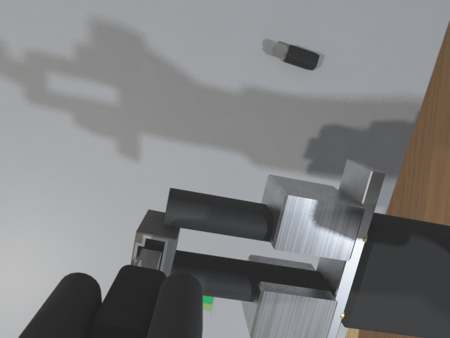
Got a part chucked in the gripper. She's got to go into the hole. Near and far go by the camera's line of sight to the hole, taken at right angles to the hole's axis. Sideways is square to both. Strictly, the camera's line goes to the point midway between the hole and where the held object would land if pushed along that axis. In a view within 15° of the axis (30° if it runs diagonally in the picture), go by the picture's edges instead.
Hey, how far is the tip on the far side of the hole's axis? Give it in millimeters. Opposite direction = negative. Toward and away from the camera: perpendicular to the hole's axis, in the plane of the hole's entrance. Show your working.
Tip at (149, 265), hole at (152, 255)
Gap along the axis ≈ 3.9 mm
Pushed straight in, it lands at (151, 260)
Its miss has a component of 4.9 px further from the camera
Scale that way ≈ 2.61 px/mm
Offset = 4.9 / 2.61 = 1.9 mm
Final answer: 1.9
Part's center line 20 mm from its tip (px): (137, 295)
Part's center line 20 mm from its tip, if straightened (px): (137, 295)
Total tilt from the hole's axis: 0°
